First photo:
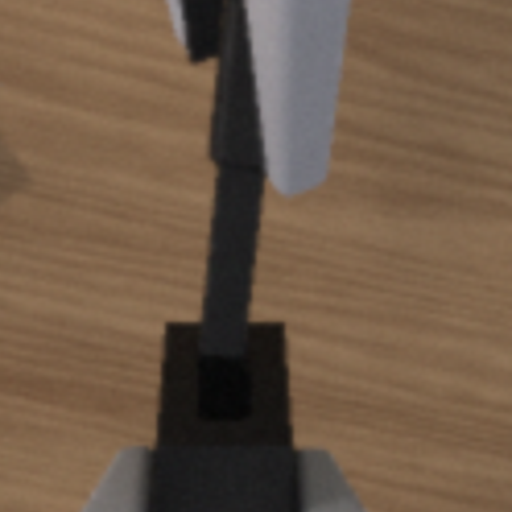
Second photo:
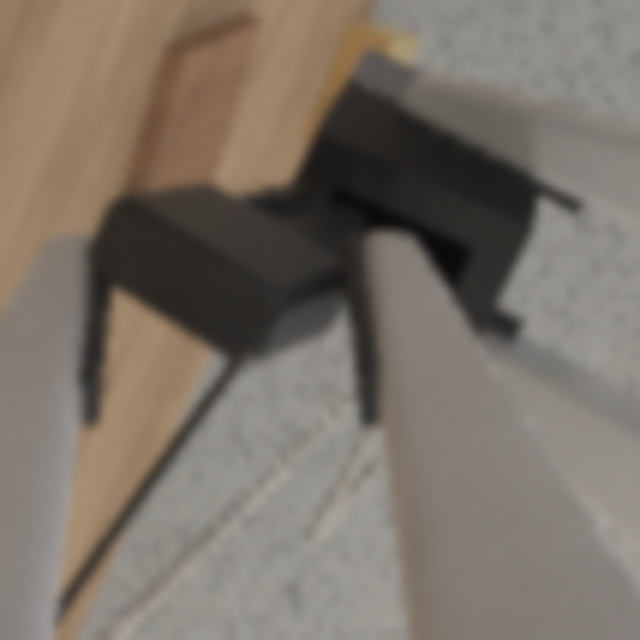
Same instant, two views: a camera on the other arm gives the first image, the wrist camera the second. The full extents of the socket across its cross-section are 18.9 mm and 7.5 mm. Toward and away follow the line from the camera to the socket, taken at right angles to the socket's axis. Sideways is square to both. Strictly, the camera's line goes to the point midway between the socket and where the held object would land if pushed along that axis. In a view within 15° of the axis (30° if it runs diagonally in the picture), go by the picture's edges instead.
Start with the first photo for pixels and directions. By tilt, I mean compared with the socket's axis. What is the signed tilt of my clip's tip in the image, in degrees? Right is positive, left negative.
-6°
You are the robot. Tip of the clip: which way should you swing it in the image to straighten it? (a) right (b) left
a
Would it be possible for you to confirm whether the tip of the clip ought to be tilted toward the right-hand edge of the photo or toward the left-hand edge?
It ought to be tilted toward the right-hand edge.
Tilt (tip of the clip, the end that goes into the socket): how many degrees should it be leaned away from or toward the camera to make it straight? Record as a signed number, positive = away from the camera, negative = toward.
16°
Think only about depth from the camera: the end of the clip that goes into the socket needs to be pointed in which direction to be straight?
Away from the camera
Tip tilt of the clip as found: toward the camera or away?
As found, the tip is tilted 16° toward the camera.
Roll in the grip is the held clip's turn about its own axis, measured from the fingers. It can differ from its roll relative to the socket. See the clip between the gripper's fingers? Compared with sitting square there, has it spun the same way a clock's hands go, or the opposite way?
It has spun the same way as a clock's hands, by 27°.
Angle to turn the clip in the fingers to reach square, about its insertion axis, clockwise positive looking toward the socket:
-27°
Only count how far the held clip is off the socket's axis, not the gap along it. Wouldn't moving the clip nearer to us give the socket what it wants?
Yes
